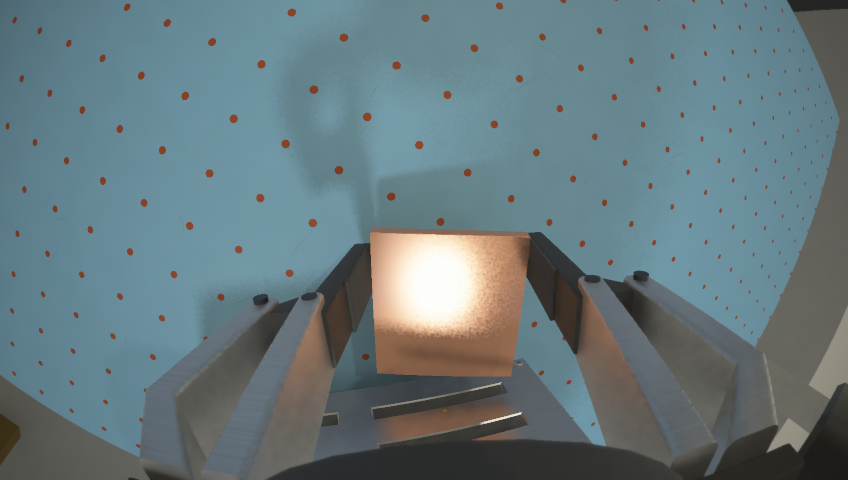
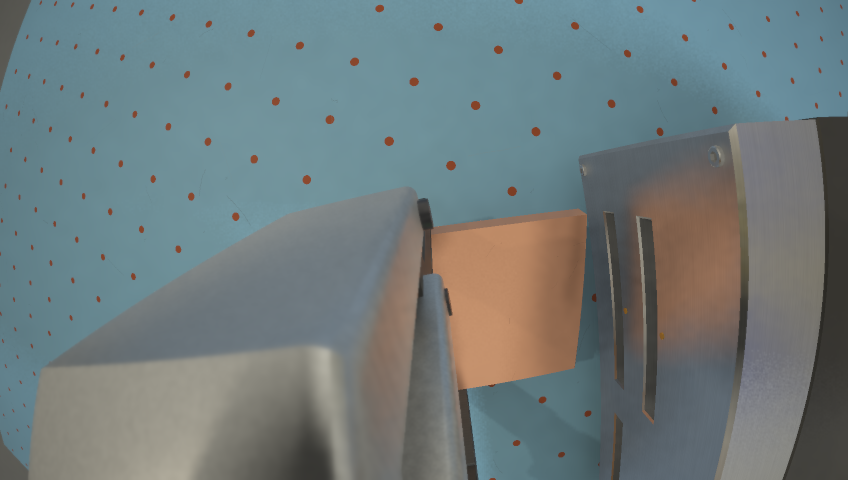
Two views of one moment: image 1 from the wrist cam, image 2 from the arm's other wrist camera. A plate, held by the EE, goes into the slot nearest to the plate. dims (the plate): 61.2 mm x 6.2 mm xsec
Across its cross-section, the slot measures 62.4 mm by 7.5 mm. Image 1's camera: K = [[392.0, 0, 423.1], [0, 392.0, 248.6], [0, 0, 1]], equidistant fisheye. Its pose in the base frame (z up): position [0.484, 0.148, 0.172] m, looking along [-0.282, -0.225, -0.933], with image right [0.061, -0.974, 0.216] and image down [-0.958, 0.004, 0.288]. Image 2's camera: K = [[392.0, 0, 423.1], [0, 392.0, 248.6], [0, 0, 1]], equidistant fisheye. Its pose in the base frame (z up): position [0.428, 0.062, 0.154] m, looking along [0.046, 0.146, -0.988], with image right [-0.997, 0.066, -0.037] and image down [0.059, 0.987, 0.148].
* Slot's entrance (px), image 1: (440, 401)
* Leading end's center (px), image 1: (444, 372)
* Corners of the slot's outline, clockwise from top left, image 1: (372, 408), (500, 383), (506, 392), (374, 418)
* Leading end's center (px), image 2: (578, 295)
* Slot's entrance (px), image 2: (616, 304)
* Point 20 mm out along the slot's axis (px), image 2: (563, 317)
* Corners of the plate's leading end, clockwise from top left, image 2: (579, 208), (587, 214), (574, 368), (569, 358)
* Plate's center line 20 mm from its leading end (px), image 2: (524, 305)
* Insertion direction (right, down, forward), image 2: [0.98, -0.18, -0.06]
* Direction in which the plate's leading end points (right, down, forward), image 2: [0.99, -0.13, 0.02]
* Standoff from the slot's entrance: 11.5 mm
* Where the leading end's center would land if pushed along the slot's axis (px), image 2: (608, 288)
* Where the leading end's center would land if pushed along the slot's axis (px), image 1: (445, 391)
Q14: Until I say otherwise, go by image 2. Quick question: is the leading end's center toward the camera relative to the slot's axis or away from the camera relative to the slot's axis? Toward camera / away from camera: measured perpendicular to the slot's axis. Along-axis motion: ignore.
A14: Away
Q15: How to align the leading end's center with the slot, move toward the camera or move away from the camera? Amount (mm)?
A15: Toward, 4.9 mm
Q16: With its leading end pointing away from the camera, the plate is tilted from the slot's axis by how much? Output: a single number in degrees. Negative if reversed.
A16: 5.1
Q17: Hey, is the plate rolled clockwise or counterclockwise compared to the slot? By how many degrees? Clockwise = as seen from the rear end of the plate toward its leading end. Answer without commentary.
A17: Clockwise, 14.9 degrees
